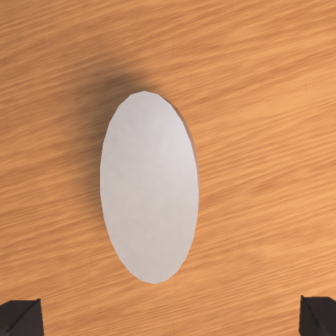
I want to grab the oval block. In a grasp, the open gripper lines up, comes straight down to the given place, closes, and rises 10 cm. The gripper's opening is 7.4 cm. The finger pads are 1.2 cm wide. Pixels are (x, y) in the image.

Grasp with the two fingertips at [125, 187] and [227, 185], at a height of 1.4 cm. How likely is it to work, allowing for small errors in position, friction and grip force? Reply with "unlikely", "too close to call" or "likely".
unlikely
